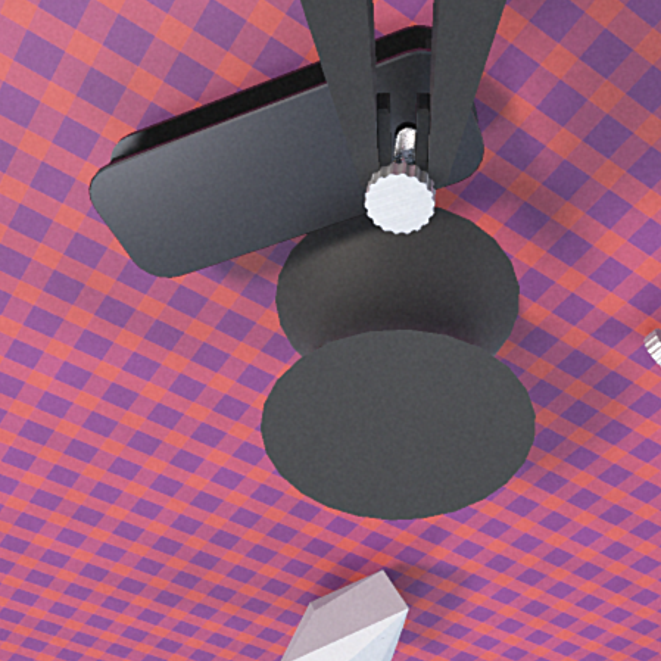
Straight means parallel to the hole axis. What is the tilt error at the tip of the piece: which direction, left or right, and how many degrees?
Right, 5°

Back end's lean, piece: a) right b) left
b

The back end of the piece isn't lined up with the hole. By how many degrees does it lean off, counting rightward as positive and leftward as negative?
-5°

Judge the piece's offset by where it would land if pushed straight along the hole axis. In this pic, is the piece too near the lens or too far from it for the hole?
Too near
